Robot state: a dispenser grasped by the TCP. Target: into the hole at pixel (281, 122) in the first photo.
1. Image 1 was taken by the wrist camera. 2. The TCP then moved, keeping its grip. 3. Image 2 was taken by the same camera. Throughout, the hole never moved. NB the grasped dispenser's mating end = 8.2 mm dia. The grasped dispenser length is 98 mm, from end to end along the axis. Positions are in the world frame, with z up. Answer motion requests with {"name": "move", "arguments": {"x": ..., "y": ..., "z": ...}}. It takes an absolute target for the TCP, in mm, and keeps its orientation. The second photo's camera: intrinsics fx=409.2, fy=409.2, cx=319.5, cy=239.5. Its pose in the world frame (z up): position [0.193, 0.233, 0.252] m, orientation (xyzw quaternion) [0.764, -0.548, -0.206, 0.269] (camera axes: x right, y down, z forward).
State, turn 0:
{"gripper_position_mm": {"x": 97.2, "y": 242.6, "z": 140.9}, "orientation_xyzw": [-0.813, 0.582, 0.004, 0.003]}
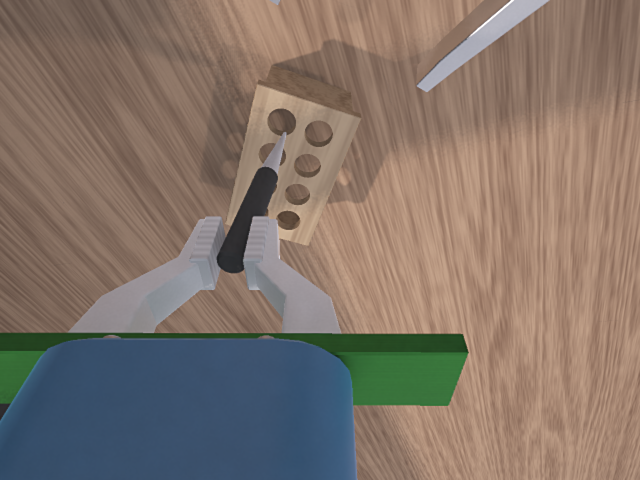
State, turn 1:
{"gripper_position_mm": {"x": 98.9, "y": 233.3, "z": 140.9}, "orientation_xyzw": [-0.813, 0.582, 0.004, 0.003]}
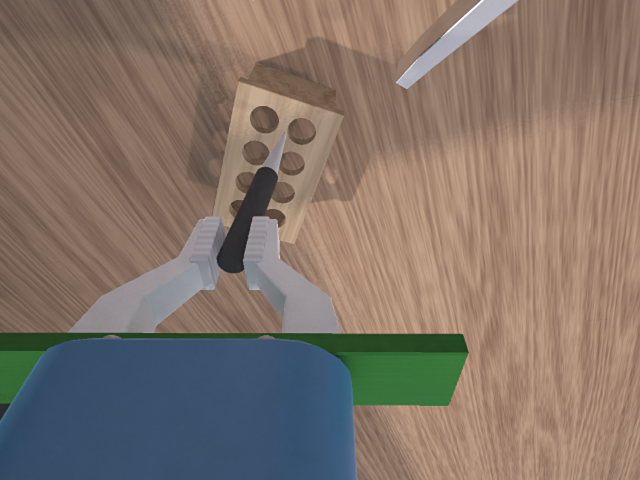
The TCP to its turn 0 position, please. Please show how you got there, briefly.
Now at {"x": 98.9, "y": 233.3, "z": 140.9}
Move by {"x": -1.7, "y": 9.3, "z": 0.0}
x: 98.9 - 1.7 = 97.2
y: 233.3 + 9.3 = 242.6
z: 140.9 + 0.0 = 140.9
Final answer: {"name": "move", "arguments": {"x": 97.2, "y": 242.6, "z": 140.9}}
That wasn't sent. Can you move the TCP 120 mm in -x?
{"name": "move", "arguments": {"x": -21.1, "y": 233.3, "z": 140.9}}
